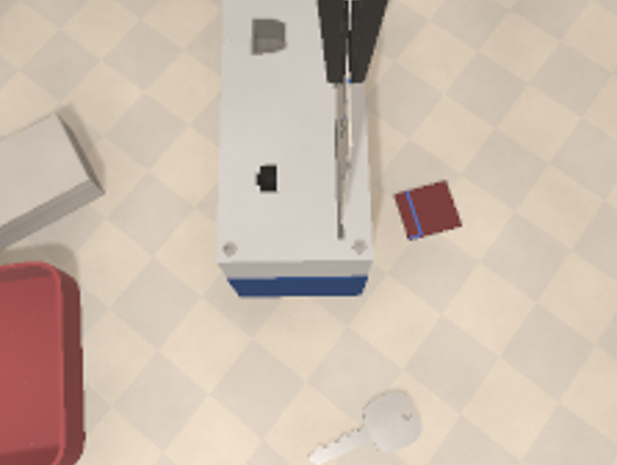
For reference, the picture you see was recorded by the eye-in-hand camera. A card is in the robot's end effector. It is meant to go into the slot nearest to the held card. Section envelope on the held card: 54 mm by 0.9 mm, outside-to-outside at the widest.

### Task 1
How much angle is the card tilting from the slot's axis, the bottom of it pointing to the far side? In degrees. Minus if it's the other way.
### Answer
0

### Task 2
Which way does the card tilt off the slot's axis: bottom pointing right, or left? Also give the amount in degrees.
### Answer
0°
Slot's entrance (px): (339, 177)
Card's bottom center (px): (339, 159)
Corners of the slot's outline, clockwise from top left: (334, 118), (339, 118), (344, 239), (338, 239)
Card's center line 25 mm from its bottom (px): (341, 136)
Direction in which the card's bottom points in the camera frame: [0.03, 0.32, 0.95]
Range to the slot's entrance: 29.9 cm
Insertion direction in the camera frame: [0.03, 0.32, 0.95]
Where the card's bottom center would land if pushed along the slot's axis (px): (337, 177)
